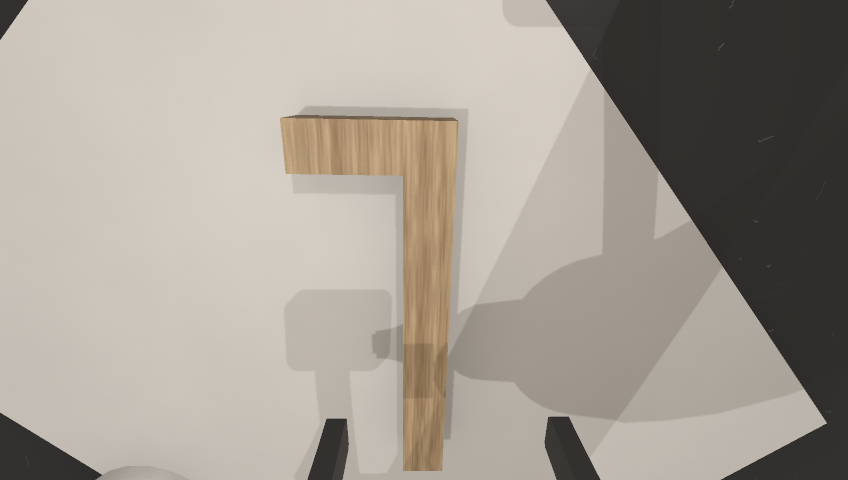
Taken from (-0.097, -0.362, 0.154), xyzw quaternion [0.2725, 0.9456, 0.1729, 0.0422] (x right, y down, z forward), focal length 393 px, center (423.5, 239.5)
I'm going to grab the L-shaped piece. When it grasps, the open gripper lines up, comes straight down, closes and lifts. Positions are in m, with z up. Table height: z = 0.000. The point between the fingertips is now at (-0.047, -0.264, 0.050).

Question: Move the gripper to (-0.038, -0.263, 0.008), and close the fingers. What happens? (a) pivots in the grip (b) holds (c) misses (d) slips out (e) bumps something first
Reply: b
